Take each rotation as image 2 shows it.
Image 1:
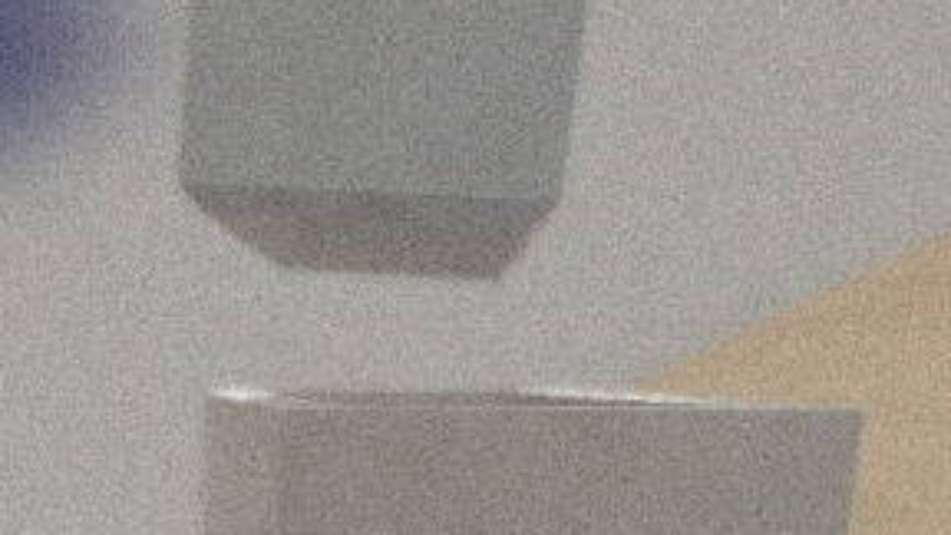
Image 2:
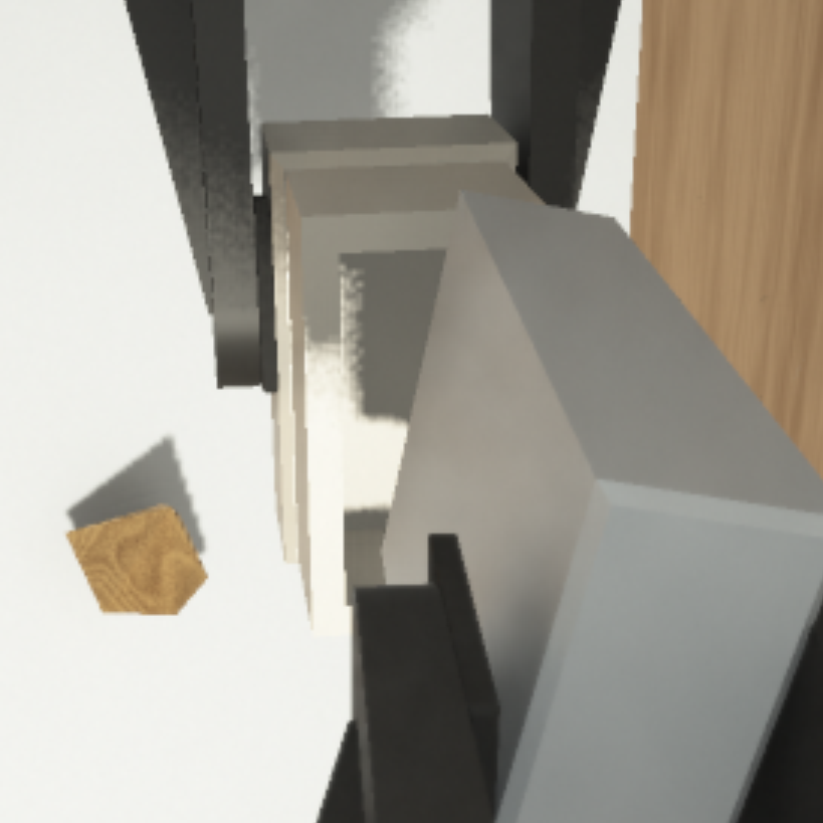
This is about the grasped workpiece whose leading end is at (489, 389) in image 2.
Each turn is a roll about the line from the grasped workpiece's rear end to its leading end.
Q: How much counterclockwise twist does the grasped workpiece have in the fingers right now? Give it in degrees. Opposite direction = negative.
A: -11
